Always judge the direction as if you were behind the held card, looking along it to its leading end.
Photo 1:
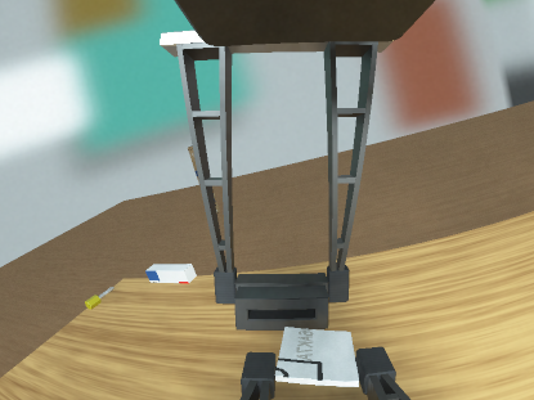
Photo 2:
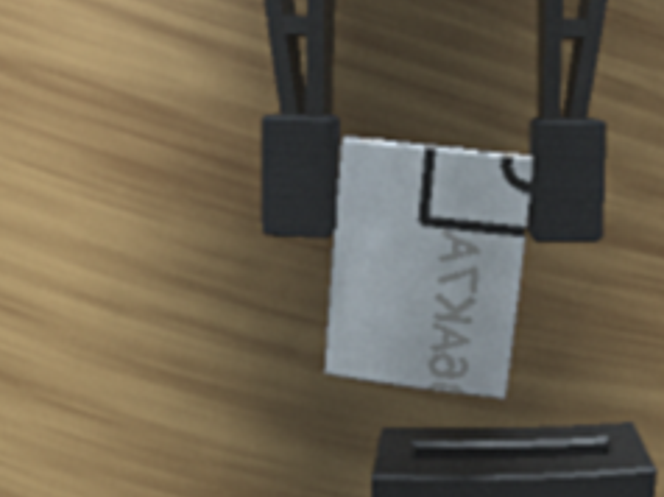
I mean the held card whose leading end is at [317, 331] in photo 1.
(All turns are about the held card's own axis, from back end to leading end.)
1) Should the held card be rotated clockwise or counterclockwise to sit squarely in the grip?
Counterclockwise
